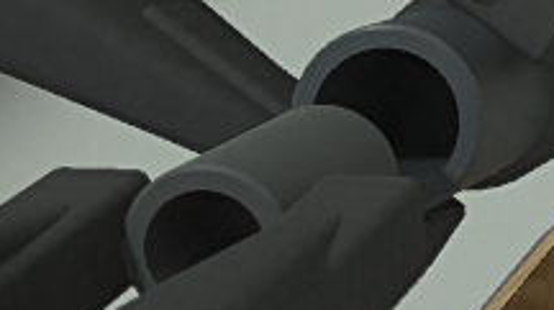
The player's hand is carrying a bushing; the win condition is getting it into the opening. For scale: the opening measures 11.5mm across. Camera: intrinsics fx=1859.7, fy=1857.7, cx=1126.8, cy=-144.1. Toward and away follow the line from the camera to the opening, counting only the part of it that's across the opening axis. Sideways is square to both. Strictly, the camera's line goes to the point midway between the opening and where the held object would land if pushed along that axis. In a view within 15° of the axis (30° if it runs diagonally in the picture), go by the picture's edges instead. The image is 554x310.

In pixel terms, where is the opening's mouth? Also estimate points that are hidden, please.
(385, 121)
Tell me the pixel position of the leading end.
(323, 179)
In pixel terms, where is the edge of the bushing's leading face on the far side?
(255, 208)
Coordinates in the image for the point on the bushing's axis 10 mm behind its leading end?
(257, 218)
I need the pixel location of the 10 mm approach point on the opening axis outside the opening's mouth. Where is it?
(328, 144)
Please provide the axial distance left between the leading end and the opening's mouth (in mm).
9
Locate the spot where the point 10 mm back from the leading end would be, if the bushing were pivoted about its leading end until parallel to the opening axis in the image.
(257, 208)
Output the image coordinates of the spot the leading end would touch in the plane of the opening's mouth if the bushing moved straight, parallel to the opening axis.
(374, 156)
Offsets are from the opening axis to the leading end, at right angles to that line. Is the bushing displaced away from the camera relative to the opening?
Yes
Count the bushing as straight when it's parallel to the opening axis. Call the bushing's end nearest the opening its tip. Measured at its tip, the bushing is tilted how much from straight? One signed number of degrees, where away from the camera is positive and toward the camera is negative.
-2°
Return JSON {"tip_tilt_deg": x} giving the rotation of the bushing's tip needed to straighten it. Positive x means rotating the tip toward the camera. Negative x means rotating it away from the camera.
{"tip_tilt_deg": -2}
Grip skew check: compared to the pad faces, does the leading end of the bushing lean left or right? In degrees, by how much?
0 degrees
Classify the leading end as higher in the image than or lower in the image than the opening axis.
lower
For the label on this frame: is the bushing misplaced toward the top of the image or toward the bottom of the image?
Bottom
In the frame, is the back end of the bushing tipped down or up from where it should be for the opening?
down
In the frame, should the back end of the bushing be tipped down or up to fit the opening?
up
